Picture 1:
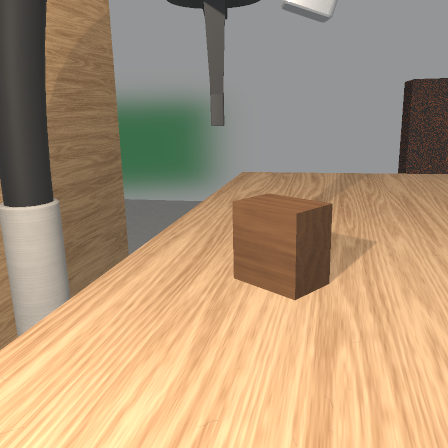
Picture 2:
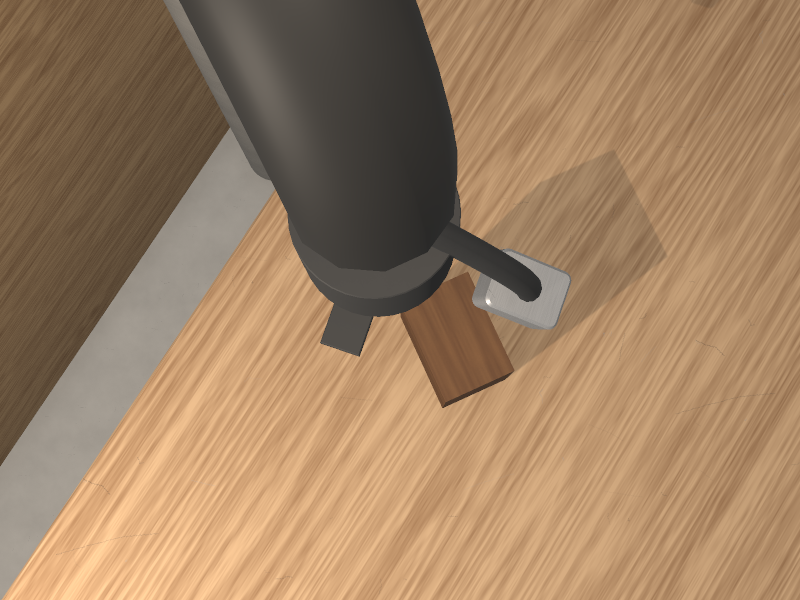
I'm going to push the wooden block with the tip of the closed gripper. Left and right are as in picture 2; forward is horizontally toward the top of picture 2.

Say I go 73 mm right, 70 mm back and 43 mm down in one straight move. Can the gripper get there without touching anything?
Yes
